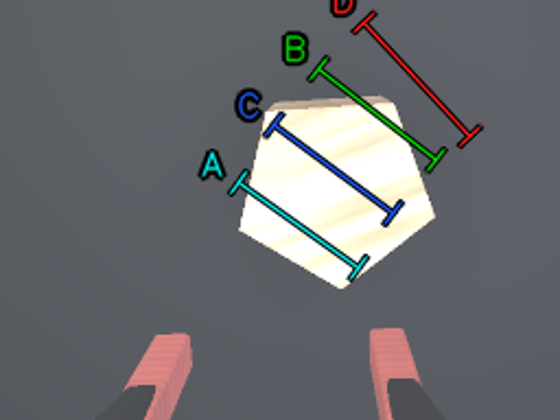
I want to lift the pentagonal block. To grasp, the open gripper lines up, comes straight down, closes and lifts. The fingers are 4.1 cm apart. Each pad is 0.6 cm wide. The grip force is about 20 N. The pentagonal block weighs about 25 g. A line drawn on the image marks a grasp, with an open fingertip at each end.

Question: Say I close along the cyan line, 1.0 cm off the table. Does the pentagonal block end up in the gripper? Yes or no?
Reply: Yes
